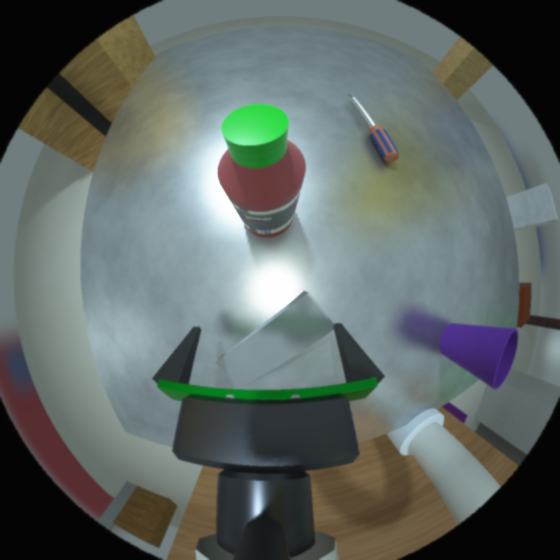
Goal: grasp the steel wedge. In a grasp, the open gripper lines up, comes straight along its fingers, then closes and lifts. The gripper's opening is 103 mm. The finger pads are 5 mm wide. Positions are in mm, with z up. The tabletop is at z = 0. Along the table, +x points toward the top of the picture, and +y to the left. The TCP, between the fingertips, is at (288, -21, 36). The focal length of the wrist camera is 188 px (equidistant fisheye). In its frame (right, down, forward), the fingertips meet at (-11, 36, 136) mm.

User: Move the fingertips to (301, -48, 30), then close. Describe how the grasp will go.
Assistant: The fingers miss it, and close on air.
